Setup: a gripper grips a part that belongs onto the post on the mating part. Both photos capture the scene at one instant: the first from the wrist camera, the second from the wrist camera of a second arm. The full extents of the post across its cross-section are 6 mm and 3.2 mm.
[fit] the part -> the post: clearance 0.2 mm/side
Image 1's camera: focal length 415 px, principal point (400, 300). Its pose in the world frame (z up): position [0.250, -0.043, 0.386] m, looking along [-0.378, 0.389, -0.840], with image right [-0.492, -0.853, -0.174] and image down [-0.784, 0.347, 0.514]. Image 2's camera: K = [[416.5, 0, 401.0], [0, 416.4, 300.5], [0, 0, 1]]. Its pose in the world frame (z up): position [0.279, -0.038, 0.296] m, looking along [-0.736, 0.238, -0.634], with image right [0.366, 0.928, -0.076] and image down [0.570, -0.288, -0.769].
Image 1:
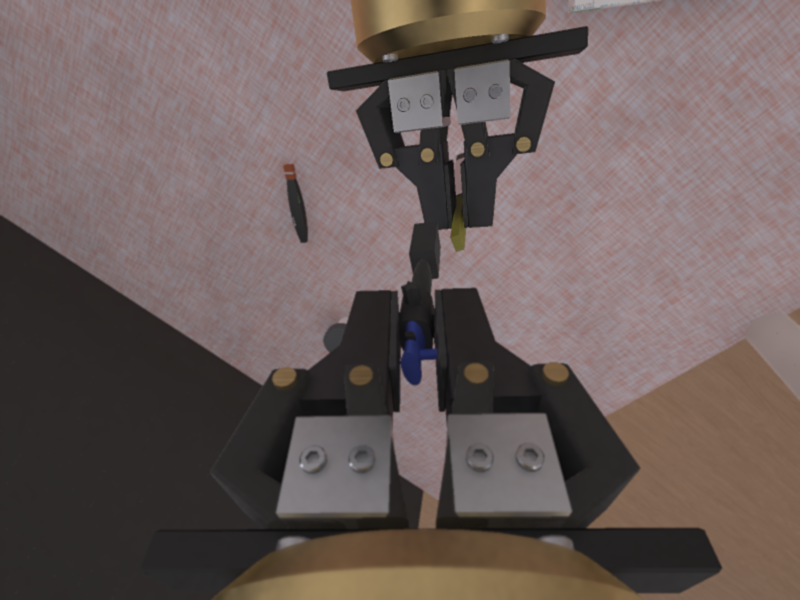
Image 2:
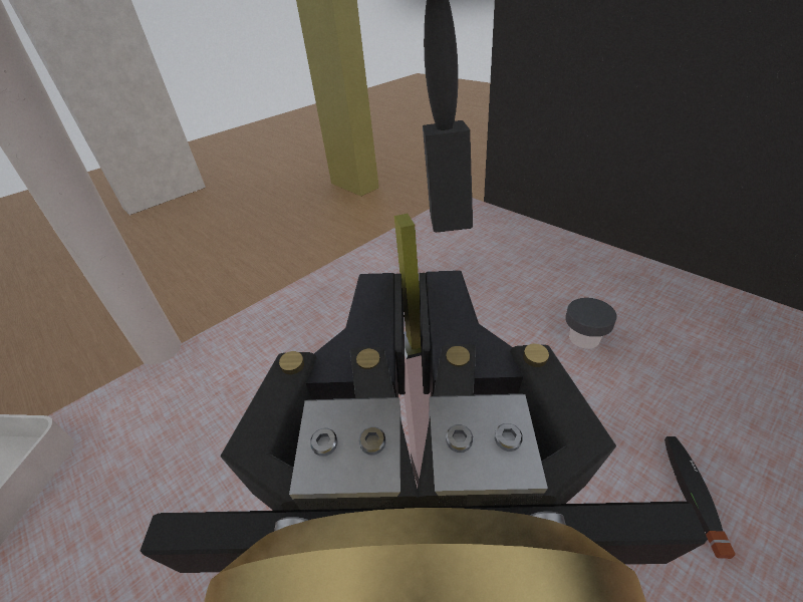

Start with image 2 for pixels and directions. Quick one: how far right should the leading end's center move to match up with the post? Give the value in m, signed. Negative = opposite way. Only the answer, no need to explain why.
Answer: -0.0100
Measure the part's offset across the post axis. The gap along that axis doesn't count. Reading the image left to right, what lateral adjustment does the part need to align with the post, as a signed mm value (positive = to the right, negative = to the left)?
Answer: -10.0 mm
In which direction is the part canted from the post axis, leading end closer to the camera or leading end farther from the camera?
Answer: closer
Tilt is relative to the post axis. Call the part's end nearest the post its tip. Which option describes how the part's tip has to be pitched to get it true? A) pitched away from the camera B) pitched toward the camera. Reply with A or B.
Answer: A
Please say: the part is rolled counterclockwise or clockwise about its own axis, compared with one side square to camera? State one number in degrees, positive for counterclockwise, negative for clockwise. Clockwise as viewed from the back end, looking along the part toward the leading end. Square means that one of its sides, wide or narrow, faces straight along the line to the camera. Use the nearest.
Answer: +5
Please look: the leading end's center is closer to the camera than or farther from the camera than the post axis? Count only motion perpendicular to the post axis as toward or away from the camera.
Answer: closer
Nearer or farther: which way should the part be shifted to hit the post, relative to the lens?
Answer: Farther
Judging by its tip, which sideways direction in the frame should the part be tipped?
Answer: Left
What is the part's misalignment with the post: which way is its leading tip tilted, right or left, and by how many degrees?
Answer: Right, 2 degrees
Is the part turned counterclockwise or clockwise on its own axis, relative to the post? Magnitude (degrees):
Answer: 14° clockwise
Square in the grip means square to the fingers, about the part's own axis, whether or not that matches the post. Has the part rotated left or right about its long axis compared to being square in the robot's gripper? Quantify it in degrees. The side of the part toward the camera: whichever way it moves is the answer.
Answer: 8° right
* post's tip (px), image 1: (457, 243)
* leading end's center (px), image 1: (427, 236)
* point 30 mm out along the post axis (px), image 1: (452, 287)
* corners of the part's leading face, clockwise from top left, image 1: (413, 223), (437, 220), (441, 248), (418, 250)
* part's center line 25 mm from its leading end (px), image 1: (422, 277)
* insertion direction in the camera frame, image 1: [0.16, -0.54, 0.83]
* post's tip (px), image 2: (404, 220)
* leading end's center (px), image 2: (450, 221)
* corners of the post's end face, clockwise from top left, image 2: (393, 215), (407, 213), (414, 224), (400, 227)
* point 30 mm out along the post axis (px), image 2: (391, 67)
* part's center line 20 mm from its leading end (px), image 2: (444, 120)
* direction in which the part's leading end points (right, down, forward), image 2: [0.12, 0.84, 0.53]
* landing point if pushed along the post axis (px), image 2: (450, 225)
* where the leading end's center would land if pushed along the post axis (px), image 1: (427, 234)
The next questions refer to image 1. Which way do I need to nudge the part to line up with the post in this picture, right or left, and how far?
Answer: Right, 10.6 mm
